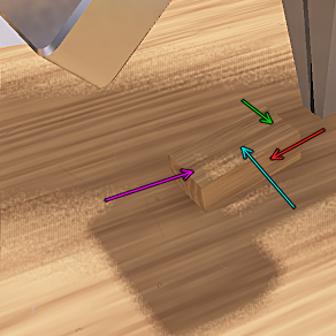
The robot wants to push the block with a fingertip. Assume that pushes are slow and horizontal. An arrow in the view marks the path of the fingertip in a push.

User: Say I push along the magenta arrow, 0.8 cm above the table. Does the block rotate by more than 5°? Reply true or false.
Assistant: false
